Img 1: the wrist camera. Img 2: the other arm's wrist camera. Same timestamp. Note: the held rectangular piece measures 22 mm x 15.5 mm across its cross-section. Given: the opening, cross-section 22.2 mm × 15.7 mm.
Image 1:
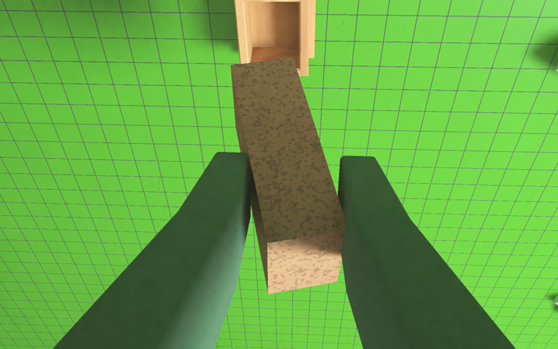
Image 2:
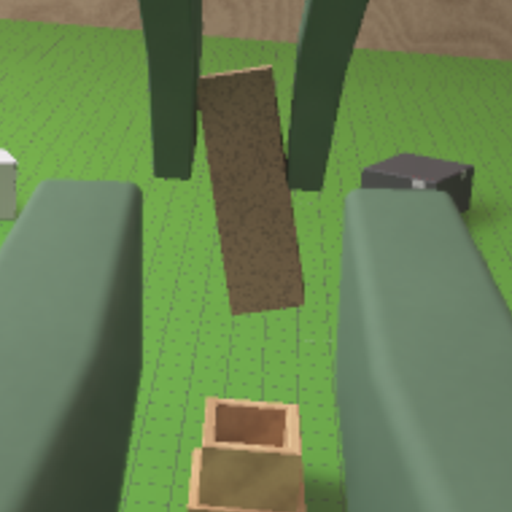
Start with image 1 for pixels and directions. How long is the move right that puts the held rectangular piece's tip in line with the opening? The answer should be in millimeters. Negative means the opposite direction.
1.2
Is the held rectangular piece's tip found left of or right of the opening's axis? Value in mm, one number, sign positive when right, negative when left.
-1.2
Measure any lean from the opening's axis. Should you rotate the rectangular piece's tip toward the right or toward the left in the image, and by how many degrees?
Toward the right, 14°
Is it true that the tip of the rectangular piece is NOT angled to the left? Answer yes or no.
no
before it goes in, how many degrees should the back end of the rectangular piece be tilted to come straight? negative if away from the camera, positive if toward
+6°
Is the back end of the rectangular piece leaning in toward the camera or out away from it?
away
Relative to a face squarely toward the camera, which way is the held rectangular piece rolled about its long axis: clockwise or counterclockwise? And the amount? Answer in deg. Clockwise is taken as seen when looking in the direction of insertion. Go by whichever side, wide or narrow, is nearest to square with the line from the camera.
clockwise, 9 degrees
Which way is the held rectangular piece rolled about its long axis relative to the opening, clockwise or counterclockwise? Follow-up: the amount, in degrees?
clockwise, 2 degrees
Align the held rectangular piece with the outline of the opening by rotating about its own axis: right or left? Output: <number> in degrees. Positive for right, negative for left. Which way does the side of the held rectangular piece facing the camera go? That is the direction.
-2
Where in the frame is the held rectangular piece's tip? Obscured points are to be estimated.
(262, 94)
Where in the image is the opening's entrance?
(272, 37)
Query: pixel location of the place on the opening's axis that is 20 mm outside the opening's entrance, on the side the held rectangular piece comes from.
(269, 75)
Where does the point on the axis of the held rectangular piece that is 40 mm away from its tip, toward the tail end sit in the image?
(295, 223)
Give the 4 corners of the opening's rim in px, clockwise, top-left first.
(244, 2), (299, 2), (299, 69), (249, 69)
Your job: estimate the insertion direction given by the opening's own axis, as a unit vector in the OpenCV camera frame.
[0.04, -0.71, 0.71]
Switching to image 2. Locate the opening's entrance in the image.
(252, 423)
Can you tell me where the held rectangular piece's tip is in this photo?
(269, 301)
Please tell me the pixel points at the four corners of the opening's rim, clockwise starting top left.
(218, 402), (287, 407), (288, 446), (216, 440)
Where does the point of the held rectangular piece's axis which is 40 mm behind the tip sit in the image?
(241, 118)
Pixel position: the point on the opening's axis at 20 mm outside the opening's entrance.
(260, 338)
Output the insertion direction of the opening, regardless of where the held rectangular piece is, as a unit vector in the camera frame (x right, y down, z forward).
[-0.07, 0.96, 0.28]
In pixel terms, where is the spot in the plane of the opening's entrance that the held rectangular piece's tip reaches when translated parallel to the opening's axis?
(257, 424)
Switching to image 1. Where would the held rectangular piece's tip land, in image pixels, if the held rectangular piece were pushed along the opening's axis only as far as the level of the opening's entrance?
(269, 36)
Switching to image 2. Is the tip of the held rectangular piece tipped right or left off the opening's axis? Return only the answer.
right
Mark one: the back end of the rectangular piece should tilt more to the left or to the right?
right
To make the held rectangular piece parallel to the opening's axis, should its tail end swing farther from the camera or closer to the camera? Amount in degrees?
closer, 8 degrees
